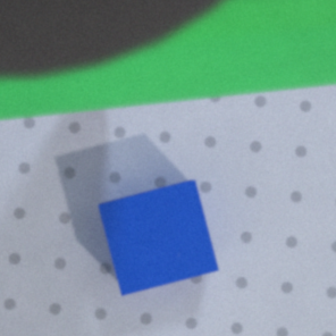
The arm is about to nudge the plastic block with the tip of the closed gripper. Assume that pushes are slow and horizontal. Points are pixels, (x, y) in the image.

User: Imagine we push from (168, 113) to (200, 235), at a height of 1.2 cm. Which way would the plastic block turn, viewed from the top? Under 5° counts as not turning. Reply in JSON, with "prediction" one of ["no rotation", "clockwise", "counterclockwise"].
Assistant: {"prediction": "clockwise"}

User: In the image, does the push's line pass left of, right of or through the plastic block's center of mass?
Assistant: Right of it

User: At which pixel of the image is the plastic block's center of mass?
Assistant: (156, 235)

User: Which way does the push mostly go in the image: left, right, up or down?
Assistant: down
